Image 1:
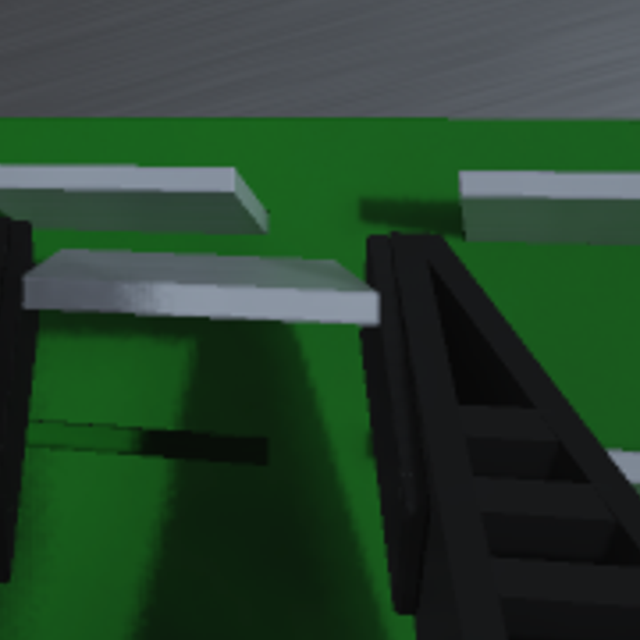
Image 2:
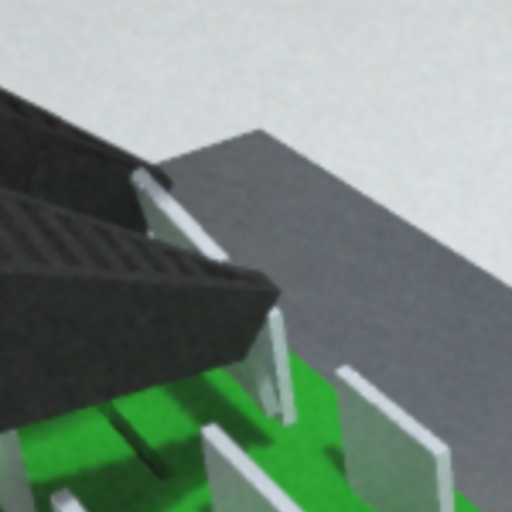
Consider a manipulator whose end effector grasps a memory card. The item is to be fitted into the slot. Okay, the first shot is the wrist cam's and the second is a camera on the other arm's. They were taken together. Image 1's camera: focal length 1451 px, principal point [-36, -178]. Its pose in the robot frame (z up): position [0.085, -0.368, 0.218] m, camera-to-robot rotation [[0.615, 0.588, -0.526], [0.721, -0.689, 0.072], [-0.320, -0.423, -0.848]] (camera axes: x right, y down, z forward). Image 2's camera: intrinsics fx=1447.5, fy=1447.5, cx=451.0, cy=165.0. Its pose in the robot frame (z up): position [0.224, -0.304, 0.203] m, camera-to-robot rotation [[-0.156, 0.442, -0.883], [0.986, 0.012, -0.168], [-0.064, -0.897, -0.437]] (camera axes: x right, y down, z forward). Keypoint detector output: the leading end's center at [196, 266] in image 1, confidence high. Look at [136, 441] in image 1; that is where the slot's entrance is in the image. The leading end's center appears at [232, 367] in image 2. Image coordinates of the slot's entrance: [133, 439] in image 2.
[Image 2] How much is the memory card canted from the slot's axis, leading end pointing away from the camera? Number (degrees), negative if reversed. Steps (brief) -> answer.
If it were straight, the memory card would be seen about 57° from end-on
It's seen about 43° from end-on
Its tail end leans 57 - 43 = 14° toward the camera, so its leading end points away from the camera
Answer: 14

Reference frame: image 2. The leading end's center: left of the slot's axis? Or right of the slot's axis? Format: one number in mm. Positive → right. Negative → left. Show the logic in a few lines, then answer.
Leading end at [232, 367], slot at [133, 439]
Gap along the axis ≈ 10.1 mm
Pushed straight in, it lands at [241, 423]
Its miss has a component of 108.6 px right
Scale that way ≈ 6.8 px/mm
Offset = 108.6 / 6.8 = 16.0 mm
Answer: 16.0

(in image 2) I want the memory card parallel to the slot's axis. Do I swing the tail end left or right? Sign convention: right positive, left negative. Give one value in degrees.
8

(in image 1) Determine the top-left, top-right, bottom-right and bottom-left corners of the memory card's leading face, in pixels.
[62, 248], [334, 259], [334, 284], [62, 272]

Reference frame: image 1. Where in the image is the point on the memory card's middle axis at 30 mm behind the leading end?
[196, 298]

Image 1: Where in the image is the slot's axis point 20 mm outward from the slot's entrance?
[81, 426]

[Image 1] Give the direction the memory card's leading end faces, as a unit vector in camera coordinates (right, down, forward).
[0.15, 0.22, 0.96]

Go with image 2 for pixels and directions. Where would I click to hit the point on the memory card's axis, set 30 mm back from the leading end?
[180, 223]

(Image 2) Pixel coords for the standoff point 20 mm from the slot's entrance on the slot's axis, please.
[111, 325]

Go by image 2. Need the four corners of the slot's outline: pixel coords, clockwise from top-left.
[94, 405], [108, 399], [176, 474], [161, 481]

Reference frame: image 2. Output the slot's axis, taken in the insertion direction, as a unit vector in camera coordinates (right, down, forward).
[0.06, 0.90, 0.44]

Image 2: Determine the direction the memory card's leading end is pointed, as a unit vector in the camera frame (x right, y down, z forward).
[0.13, 0.74, 0.66]

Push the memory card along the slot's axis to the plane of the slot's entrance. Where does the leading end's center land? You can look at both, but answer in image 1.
[216, 283]

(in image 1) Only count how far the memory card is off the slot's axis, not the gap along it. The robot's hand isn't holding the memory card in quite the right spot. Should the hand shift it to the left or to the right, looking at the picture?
It should shift it to the left.

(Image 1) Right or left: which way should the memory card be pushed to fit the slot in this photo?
It should be pushed to the left.
